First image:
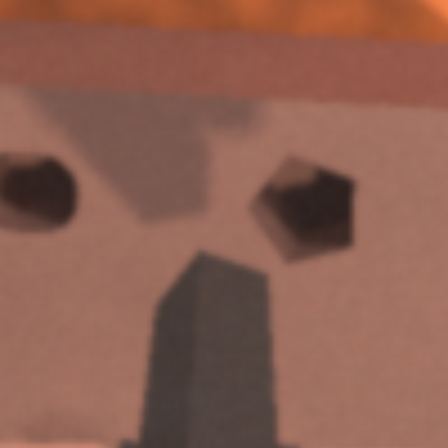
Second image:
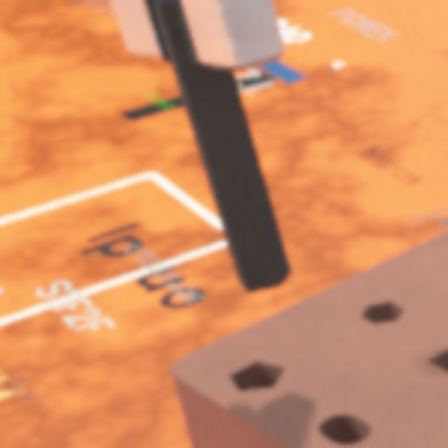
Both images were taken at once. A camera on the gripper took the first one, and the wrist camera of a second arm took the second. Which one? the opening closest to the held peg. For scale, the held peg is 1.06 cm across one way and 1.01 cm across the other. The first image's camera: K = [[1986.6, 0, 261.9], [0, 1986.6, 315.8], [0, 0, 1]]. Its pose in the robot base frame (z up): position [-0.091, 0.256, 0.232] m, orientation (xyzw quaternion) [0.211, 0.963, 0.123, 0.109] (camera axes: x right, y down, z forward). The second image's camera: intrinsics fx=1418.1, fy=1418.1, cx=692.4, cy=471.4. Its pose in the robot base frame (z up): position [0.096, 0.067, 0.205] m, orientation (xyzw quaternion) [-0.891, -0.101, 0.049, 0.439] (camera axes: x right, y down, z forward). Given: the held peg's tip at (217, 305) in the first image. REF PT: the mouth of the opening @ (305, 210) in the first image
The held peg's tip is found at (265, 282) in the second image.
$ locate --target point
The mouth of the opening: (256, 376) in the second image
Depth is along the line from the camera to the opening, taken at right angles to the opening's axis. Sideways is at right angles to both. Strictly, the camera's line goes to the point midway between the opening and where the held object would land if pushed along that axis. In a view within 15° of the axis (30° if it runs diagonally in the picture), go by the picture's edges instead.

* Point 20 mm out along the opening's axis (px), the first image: (275, 262)
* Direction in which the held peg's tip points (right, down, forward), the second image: [0.12, 0.85, 0.51]
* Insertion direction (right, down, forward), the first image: [0.16, -0.28, 0.95]
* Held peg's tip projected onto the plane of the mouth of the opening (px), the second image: (285, 377)
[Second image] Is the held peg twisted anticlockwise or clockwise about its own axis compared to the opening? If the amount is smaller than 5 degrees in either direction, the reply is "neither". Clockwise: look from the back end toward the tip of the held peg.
neither
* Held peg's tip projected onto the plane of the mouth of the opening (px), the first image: (257, 243)
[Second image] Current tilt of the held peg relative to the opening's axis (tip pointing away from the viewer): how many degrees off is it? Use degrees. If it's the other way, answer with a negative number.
-8.9
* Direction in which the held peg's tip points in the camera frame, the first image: [-0.01, -0.30, 0.95]
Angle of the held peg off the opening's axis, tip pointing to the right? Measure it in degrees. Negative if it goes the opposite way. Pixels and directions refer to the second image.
4.5
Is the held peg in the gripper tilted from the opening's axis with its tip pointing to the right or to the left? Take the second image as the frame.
Right
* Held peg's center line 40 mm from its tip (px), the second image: (205, 81)
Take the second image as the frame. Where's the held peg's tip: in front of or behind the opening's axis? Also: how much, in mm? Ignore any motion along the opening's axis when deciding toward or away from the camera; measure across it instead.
In front, 2 mm
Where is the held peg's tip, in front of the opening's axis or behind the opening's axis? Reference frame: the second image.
In front
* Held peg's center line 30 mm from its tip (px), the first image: (214, 422)
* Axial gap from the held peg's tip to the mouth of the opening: 22 mm
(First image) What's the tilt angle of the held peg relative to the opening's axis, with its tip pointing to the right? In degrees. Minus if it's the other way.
-8.9
